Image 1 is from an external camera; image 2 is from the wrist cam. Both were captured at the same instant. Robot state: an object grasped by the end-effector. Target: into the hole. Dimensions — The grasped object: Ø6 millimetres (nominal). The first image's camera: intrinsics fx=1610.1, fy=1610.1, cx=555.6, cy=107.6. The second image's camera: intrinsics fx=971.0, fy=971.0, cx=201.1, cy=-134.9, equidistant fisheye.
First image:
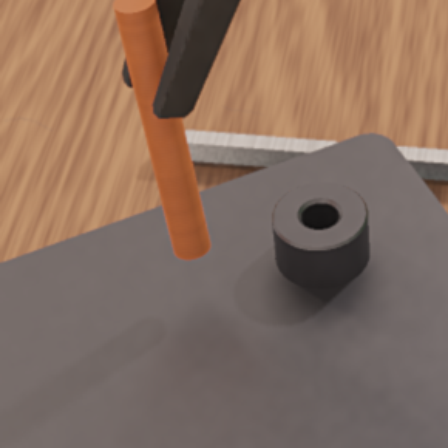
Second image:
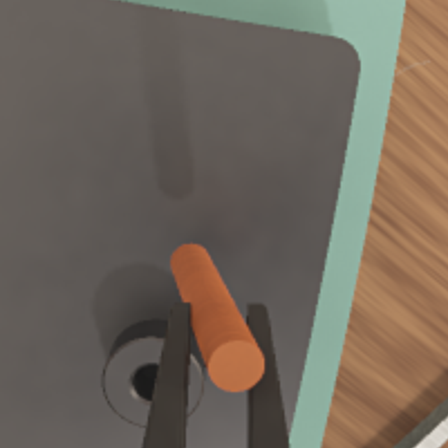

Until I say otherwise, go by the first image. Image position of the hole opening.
(320, 213)
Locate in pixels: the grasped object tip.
(192, 247)
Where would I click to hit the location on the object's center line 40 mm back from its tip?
(143, 42)
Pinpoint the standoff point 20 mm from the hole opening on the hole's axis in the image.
(313, 125)
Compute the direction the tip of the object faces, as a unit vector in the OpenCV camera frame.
[0.05, 0.81, 0.58]
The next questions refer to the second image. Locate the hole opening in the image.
(152, 384)
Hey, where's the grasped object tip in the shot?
(190, 262)
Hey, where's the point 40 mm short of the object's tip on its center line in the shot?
(227, 345)
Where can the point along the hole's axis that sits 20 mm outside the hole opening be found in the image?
(141, 435)
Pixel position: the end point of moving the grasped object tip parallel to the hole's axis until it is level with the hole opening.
(190, 261)
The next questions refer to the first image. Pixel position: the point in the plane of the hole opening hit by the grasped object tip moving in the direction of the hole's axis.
(192, 250)
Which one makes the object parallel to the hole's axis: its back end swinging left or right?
right
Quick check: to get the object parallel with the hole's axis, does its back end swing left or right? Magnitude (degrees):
right, 4°
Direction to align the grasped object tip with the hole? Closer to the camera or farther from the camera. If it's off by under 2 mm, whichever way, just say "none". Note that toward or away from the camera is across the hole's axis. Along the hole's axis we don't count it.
farther
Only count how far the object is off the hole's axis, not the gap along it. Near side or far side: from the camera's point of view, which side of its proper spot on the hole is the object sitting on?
Near side
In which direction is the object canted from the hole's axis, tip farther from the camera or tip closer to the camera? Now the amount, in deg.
closer, 7°
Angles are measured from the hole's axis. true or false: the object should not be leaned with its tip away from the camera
false
